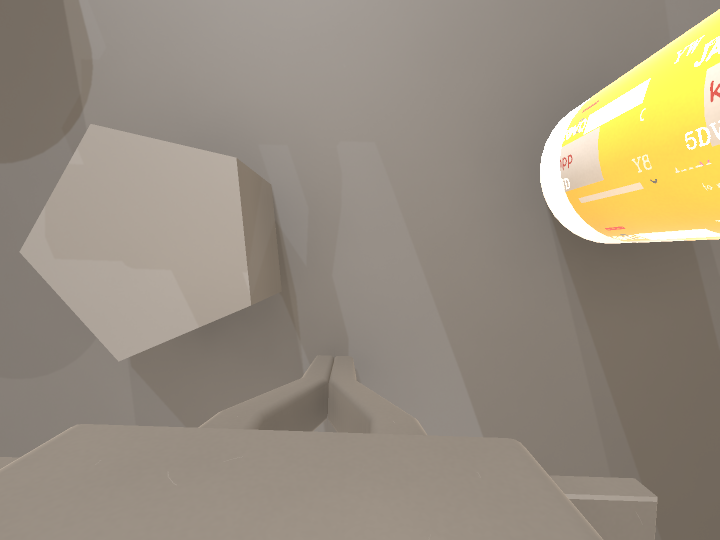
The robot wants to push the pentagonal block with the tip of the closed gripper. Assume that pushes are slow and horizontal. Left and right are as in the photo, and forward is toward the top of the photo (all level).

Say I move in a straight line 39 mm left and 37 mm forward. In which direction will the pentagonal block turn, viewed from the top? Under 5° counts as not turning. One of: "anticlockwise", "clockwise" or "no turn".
no turn

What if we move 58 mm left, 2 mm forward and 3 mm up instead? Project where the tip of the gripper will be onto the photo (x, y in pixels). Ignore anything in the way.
(192, 369)
